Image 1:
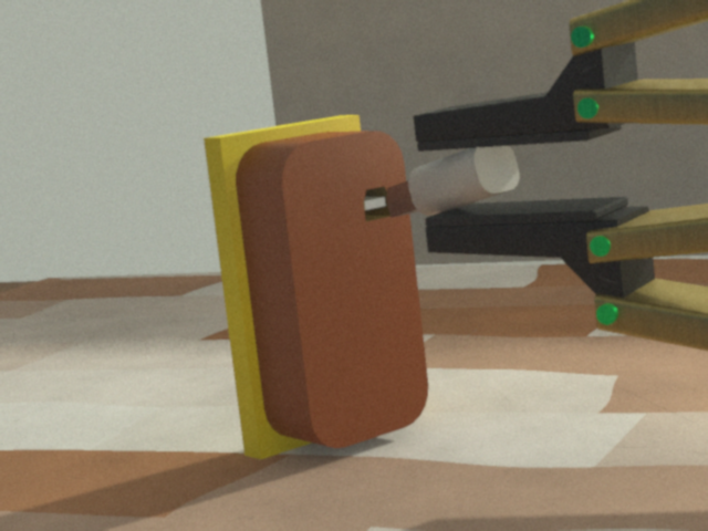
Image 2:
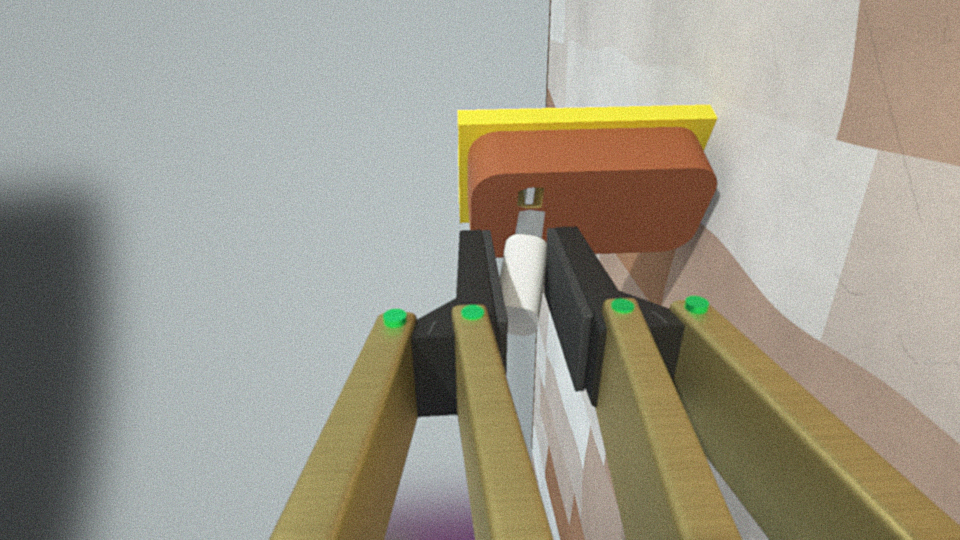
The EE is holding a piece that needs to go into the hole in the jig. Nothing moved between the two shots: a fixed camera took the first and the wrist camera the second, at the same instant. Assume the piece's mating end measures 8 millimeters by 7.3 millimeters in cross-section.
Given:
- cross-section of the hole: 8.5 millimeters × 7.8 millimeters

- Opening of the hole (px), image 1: (377, 203)
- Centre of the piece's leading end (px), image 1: (399, 200)
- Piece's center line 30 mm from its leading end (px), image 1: (478, 173)
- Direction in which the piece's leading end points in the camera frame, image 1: [-0.58, 0.18, 0.80]
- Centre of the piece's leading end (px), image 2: (531, 219)
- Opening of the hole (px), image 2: (530, 198)
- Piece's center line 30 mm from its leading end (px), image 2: (518, 301)
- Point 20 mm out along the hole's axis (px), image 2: (539, 247)
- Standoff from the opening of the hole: 8.8 mm
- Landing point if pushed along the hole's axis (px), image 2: (527, 198)
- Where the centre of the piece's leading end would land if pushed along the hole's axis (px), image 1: (376, 200)

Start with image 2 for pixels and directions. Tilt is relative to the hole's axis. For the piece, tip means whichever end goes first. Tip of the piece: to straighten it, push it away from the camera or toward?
Toward

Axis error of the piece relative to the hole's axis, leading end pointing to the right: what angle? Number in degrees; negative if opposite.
13

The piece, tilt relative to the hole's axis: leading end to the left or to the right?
Right

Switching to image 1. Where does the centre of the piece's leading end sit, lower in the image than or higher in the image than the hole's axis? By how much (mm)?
Higher, 0.8 mm

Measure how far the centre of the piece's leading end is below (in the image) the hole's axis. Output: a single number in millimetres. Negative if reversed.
-0.8
